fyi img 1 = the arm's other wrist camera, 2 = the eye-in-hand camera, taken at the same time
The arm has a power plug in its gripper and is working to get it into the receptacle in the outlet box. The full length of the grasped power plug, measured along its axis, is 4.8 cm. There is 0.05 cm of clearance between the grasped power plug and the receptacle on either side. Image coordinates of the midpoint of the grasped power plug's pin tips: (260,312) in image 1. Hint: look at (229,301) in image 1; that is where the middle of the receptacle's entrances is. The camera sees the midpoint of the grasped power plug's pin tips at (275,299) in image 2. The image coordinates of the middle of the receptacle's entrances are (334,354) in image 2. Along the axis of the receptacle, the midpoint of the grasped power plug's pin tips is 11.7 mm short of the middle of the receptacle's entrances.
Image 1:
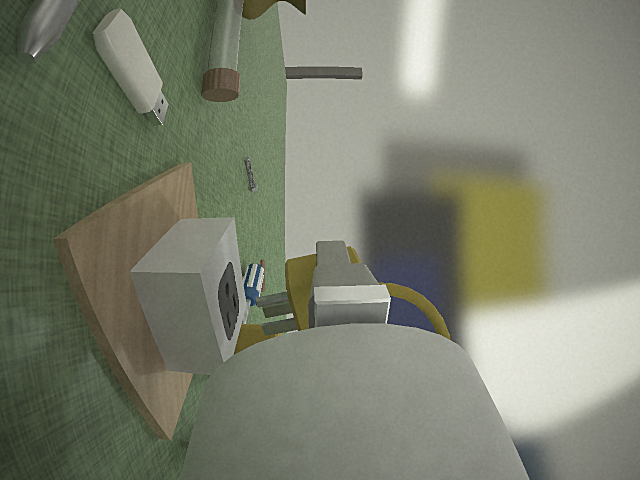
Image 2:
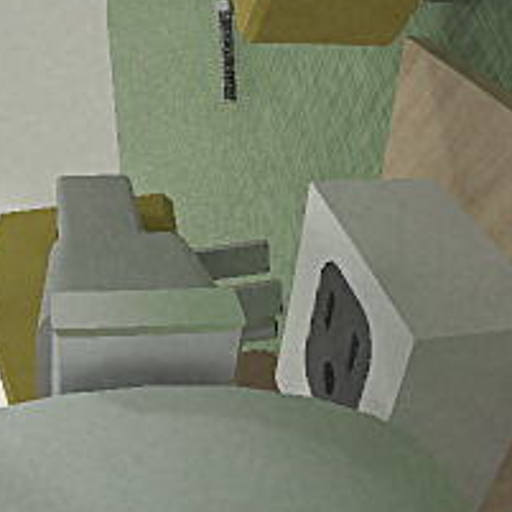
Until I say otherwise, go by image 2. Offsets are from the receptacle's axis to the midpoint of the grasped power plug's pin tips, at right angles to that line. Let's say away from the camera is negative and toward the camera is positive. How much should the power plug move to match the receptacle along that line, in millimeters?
-2.6 mm
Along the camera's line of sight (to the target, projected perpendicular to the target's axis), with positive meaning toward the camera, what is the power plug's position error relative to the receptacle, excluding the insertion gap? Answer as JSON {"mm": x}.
{"mm": 2.6}
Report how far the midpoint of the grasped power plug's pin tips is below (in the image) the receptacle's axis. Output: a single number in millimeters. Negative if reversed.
-10.5
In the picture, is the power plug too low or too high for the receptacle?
It's too high in the picture.
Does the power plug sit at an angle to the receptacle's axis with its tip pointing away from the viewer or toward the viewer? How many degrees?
Toward, 10°
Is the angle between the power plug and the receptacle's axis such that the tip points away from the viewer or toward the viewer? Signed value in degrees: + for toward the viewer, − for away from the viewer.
10
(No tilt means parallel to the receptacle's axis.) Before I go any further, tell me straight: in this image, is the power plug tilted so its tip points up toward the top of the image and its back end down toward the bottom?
Yes
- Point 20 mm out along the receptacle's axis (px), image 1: (275,301)
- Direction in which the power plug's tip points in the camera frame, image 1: [-0.98, 0.21, -0.04]
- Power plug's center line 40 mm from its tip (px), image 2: (50,326)
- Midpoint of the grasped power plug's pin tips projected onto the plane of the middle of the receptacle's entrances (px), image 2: (336,295)
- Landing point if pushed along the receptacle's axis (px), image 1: (235,312)
